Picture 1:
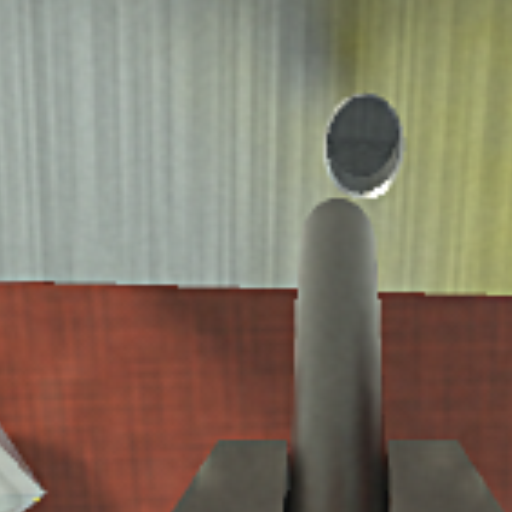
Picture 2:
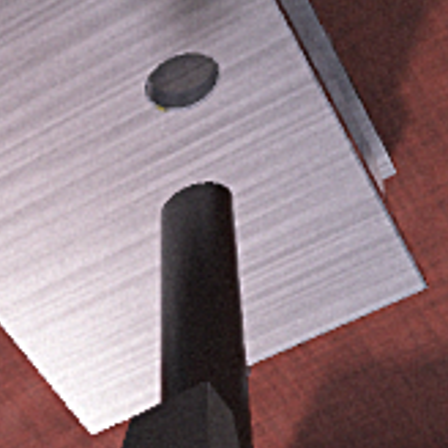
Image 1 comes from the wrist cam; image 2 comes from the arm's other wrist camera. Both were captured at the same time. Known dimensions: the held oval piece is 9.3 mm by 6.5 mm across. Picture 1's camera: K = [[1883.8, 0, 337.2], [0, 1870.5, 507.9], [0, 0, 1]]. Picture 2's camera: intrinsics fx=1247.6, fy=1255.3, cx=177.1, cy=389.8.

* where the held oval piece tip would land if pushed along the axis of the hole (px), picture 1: (334, 145)
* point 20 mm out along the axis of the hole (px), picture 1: (368, 221)
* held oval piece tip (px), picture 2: (196, 209)
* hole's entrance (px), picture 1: (363, 146)
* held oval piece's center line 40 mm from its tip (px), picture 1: (337, 475)
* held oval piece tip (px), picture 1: (337, 249)
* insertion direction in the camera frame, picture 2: [-0.01, -0.65, 0.76]
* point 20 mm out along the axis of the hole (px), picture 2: (184, 160)
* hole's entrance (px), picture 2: (182, 82)
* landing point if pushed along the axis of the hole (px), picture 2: (192, 99)
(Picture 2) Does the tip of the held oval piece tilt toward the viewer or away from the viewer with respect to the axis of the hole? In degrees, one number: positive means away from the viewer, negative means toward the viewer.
-0.7
